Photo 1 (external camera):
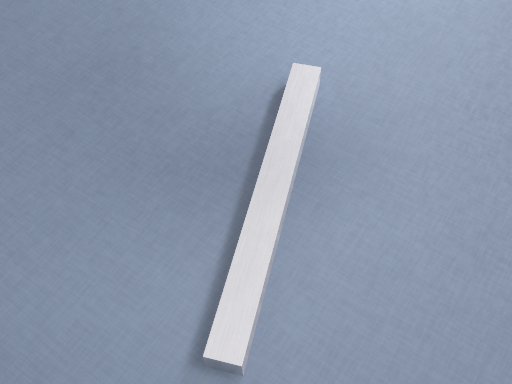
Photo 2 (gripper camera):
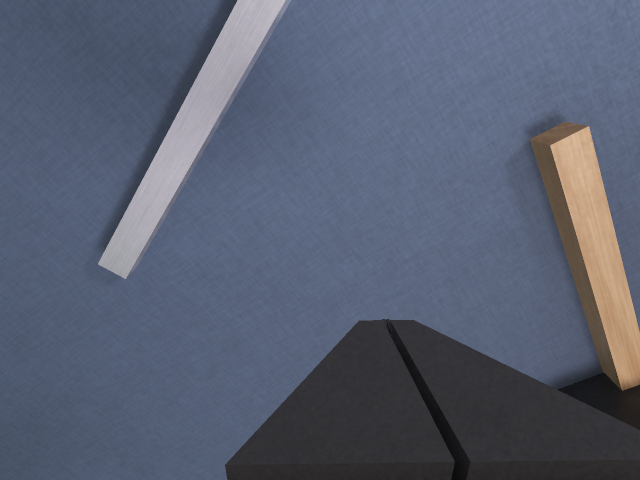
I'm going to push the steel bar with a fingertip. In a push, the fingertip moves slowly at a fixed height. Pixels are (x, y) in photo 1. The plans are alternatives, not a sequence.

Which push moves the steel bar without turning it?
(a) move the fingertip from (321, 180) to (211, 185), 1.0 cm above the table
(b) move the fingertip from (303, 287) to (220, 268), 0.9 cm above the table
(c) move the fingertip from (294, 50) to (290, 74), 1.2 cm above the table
(c)

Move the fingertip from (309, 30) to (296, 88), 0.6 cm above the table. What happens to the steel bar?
It slides along with almost no turn.

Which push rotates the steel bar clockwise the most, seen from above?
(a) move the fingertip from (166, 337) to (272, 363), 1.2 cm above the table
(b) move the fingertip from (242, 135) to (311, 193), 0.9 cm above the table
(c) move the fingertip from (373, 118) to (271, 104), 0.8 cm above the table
(b)
